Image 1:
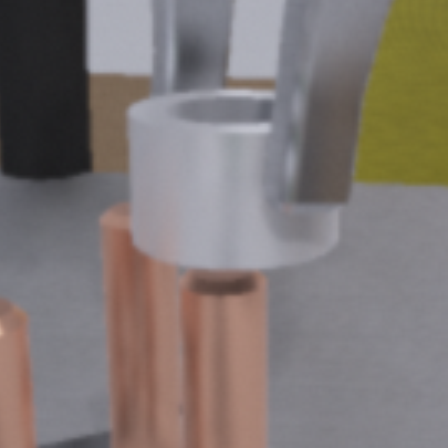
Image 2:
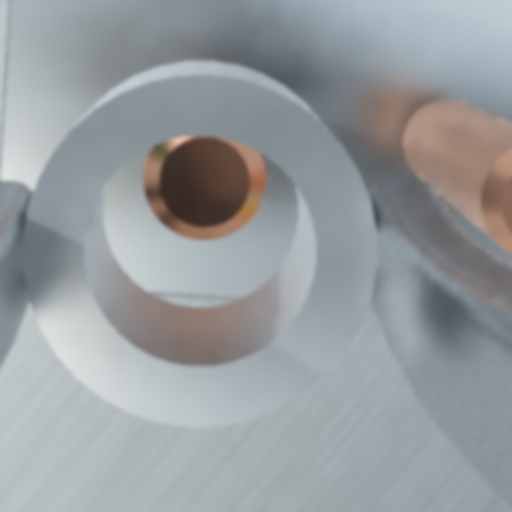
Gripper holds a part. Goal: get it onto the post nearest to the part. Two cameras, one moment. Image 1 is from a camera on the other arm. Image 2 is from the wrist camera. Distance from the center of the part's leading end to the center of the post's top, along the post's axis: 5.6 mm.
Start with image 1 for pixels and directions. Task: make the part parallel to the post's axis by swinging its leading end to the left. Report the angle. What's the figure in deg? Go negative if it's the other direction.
0

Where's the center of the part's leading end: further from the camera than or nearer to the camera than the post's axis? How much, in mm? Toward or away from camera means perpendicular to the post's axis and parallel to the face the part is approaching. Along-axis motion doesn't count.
Further, 0.7 mm

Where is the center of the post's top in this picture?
(222, 269)

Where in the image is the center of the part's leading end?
(235, 237)

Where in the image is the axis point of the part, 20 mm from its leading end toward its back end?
(235, 121)

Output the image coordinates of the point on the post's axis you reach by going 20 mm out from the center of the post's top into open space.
(220, 155)

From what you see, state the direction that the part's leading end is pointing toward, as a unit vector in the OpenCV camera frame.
[-0.01, 0.95, 0.32]

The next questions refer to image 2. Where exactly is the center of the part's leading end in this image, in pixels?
(200, 210)

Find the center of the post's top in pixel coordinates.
(204, 182)

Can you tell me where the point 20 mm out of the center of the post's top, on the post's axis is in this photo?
(205, 212)

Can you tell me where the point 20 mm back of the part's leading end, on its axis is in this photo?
(200, 247)

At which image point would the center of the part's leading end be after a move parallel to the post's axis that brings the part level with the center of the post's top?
(200, 201)

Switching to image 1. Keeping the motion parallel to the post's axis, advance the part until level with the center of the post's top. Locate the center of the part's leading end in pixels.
(236, 268)

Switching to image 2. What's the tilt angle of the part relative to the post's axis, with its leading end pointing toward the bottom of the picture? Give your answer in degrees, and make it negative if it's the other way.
0
